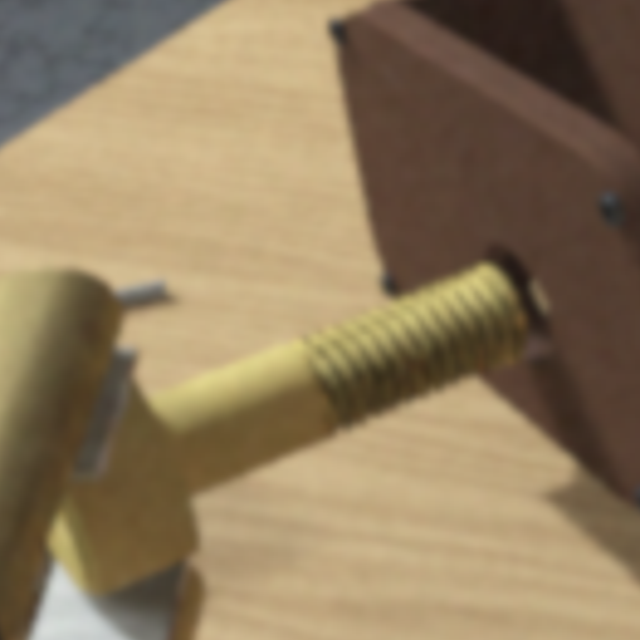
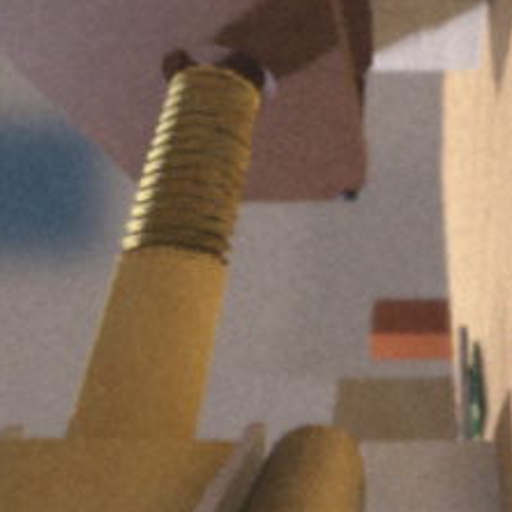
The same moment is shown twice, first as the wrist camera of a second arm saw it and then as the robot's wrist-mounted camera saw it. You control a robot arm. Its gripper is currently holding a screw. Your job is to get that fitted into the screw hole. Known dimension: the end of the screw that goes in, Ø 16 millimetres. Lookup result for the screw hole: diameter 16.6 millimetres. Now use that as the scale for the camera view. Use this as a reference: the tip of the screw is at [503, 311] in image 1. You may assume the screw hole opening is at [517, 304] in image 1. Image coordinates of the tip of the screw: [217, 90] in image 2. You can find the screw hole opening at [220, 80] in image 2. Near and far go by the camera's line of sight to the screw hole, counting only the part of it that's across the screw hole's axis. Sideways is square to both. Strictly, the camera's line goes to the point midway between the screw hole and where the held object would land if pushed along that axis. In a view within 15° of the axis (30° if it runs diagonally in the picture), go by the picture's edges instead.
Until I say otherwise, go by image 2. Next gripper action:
It's lined up and straight, so guide it straight in.
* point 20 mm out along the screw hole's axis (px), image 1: [404, 350]
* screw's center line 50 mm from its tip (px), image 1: [203, 434]
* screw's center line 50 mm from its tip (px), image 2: [146, 379]
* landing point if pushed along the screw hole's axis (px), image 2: [219, 79]
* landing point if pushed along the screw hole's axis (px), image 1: [518, 305]
